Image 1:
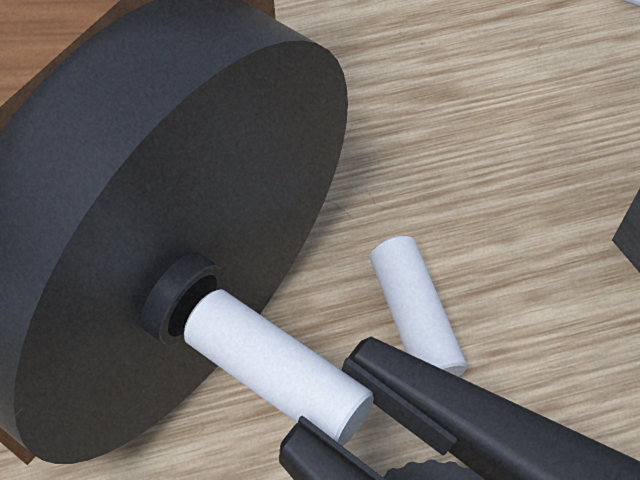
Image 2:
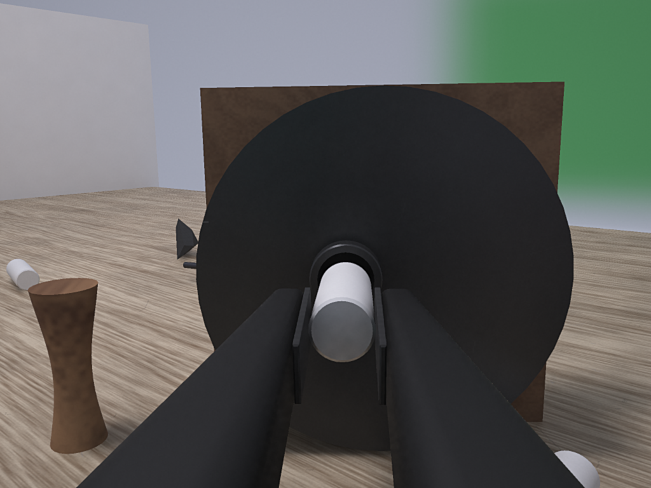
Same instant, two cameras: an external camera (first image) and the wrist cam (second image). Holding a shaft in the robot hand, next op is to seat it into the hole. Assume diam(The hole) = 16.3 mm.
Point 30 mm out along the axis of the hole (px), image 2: [343, 312]
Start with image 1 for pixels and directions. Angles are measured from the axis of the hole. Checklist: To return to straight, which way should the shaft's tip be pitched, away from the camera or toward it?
The tip should be pitched 3° toward the camera.
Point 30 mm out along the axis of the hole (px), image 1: [300, 383]
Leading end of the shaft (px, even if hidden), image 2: [345, 286]
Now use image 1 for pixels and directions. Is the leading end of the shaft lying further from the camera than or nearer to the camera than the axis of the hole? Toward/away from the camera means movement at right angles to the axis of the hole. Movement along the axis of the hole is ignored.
Further
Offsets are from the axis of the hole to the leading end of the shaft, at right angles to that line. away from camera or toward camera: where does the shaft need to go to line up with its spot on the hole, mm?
toward camera, 1 mm
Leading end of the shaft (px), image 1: [203, 315]
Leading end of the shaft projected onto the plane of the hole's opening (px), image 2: [345, 284]
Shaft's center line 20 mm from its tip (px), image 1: [274, 364]
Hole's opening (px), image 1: [192, 305]
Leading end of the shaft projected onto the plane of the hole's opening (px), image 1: [193, 308]
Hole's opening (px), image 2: [345, 280]
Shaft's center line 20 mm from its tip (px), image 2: [344, 304]
